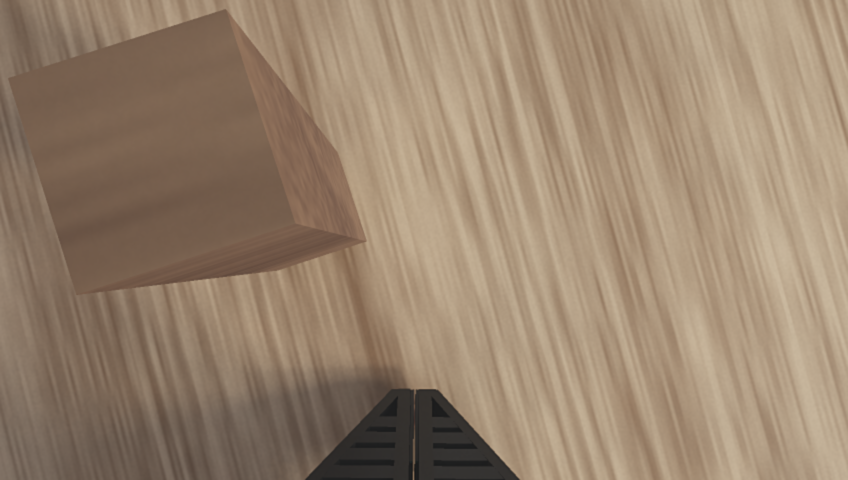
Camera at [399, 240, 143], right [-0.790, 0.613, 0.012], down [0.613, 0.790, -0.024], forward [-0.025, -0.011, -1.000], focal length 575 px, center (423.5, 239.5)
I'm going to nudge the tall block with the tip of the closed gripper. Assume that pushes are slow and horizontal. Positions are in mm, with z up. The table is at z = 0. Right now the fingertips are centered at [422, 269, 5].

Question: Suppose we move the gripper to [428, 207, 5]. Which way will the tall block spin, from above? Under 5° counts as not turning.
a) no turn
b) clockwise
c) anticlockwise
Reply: b

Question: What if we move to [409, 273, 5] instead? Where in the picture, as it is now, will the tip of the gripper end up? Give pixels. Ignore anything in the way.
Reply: [466, 391]
